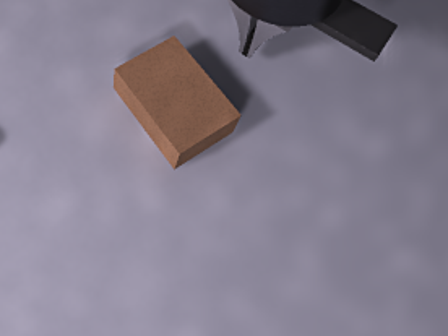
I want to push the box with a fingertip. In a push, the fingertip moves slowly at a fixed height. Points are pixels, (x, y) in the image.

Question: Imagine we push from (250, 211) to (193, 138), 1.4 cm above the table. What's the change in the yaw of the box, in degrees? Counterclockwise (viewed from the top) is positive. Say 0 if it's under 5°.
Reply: 0
